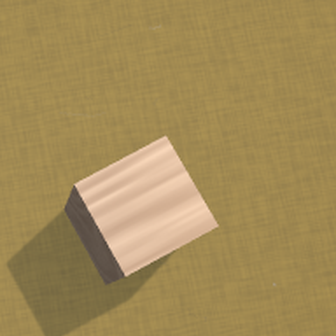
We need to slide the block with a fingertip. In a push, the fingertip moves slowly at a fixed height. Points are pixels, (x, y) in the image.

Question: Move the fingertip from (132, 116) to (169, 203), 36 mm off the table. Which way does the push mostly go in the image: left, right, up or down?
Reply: down

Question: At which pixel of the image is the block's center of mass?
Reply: (133, 216)

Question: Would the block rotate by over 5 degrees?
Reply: Yes
